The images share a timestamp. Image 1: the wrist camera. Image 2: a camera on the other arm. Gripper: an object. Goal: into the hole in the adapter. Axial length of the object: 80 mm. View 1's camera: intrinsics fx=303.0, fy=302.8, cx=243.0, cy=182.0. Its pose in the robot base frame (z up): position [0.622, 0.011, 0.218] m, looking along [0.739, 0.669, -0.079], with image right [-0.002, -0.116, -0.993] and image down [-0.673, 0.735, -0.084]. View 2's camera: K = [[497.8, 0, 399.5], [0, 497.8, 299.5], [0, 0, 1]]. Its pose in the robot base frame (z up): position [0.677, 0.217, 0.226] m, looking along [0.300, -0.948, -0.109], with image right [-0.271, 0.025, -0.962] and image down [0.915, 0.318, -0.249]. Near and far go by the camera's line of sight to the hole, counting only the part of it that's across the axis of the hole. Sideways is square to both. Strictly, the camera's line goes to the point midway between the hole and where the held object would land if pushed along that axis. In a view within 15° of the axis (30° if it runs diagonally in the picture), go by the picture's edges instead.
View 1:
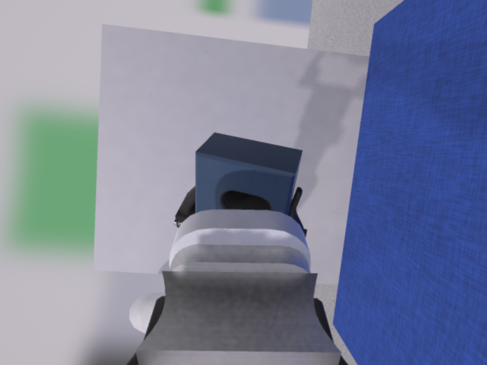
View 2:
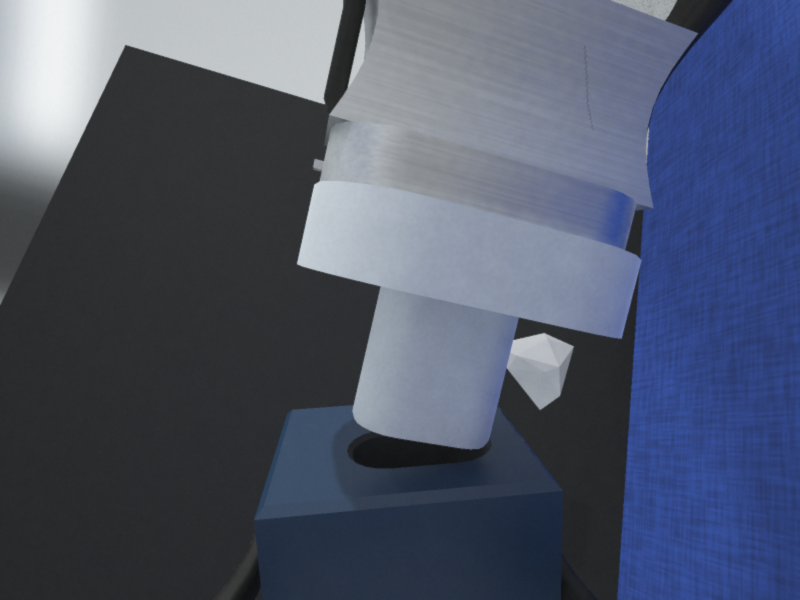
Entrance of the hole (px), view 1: [245, 206]
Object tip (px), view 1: [240, 220]
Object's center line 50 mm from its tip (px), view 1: [239, 294]
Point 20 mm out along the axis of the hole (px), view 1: [234, 229]
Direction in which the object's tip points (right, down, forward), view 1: [0.00, -0.46, 0.89]
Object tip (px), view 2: [419, 429]
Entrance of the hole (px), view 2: [419, 444]
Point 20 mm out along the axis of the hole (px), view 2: [415, 350]
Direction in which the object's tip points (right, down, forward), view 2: [-0.22, 0.97, 0.05]
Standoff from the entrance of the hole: 6 mm
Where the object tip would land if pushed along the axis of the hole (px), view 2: [421, 458]
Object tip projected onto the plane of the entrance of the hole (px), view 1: [243, 214]
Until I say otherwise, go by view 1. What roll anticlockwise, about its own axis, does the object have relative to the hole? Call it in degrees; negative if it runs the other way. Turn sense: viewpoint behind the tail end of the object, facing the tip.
5
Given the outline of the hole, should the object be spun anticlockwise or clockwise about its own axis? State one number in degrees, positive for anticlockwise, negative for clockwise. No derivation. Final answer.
-5
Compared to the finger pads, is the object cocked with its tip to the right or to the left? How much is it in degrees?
0°
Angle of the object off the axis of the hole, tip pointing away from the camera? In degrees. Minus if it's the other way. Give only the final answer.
10
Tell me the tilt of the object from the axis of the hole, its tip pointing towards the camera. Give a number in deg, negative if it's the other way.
-10
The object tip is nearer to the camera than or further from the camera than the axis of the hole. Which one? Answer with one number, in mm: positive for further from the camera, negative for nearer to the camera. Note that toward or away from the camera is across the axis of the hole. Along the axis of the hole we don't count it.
6
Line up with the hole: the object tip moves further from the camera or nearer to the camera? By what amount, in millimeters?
Nearer, 6 mm
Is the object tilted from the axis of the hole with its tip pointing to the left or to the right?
Left
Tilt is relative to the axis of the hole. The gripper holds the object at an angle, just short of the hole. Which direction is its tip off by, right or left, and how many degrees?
Left, 14 degrees
